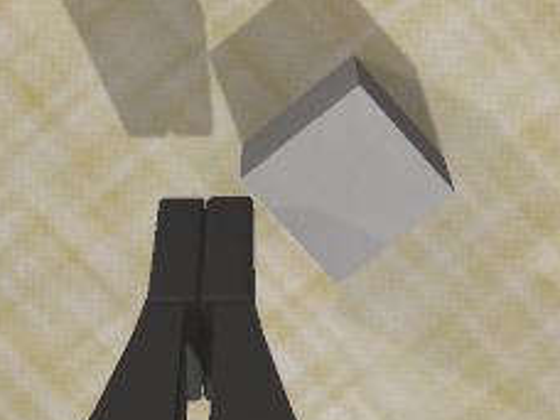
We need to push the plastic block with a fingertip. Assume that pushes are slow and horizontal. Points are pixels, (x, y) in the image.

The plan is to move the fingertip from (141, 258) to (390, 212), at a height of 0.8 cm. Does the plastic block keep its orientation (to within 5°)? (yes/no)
no
